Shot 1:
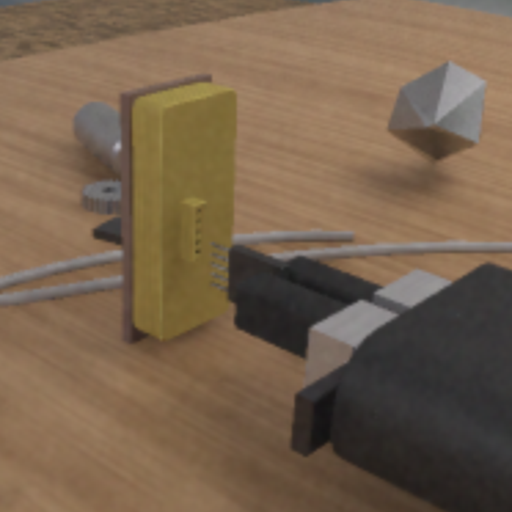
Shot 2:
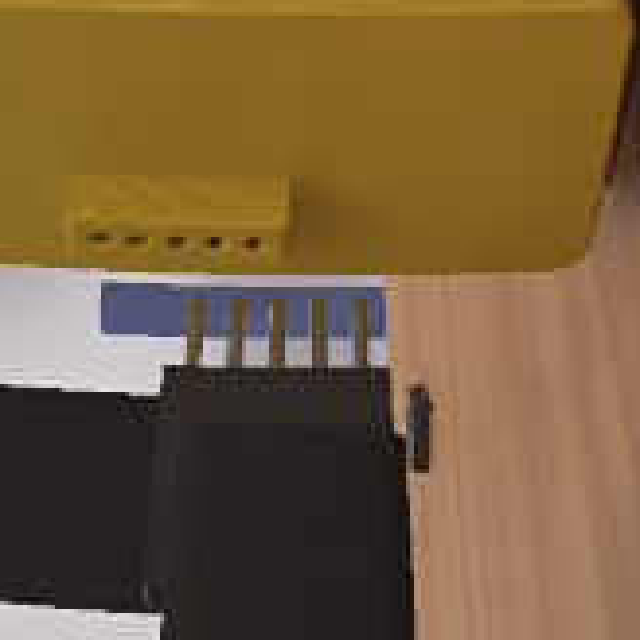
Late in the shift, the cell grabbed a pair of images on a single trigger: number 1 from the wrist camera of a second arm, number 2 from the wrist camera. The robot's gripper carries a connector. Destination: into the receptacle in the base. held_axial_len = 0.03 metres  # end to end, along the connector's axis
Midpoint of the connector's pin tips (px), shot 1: (212, 263)
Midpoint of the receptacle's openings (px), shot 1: (198, 232)
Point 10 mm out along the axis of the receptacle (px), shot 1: (221, 240)
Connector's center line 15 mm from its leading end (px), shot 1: (246, 278)
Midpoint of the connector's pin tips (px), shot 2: (278, 301)
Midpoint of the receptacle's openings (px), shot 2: (177, 243)
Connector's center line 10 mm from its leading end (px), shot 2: (276, 391)
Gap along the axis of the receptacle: 6 mm
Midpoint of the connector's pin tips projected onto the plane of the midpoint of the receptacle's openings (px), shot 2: (279, 247)
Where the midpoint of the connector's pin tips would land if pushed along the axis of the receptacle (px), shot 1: (197, 258)

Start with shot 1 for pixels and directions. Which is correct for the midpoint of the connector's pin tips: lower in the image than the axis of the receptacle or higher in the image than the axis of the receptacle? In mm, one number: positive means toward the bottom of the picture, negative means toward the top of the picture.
8

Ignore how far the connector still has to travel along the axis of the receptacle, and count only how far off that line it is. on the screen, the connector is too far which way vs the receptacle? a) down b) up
a

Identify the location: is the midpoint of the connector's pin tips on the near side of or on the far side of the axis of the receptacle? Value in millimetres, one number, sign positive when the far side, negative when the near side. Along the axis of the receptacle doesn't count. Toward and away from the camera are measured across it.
4

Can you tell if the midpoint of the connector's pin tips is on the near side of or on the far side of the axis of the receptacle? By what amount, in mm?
Far side, 4 mm
